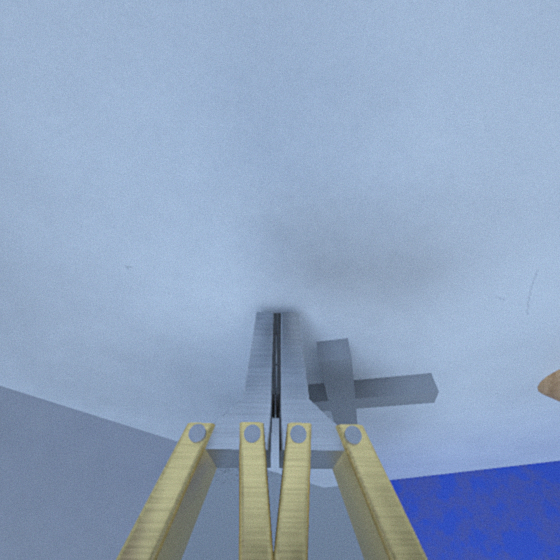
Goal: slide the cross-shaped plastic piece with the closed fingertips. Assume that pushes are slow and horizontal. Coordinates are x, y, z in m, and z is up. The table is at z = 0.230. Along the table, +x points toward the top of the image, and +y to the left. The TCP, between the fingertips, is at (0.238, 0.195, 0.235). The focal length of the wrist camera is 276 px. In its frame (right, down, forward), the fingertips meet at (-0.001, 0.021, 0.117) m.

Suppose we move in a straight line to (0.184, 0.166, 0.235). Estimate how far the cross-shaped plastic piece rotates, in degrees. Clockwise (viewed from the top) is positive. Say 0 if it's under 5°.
13
